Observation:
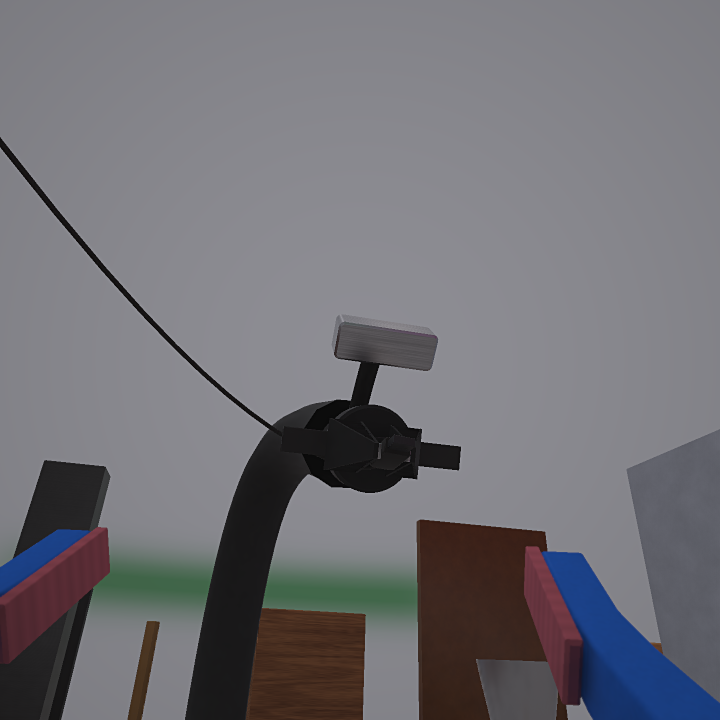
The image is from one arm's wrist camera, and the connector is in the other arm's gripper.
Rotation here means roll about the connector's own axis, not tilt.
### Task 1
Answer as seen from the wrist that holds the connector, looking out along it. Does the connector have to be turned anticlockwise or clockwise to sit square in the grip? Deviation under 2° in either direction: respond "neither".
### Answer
clockwise

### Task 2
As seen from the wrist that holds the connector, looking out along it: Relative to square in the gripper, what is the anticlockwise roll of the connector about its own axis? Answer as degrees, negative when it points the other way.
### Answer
5

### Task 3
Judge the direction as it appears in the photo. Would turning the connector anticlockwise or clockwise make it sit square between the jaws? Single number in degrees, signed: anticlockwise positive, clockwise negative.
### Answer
5
